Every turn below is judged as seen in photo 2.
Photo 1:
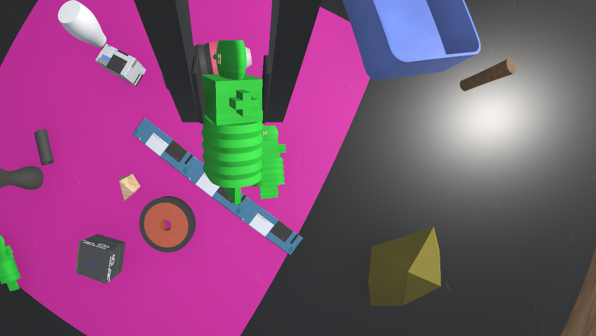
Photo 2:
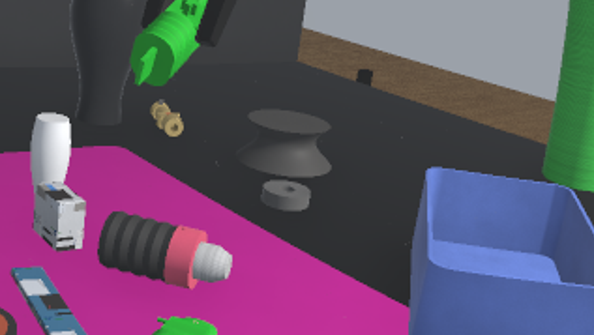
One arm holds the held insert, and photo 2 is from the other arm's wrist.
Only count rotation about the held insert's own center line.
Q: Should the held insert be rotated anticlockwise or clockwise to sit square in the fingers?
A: anticlockwise
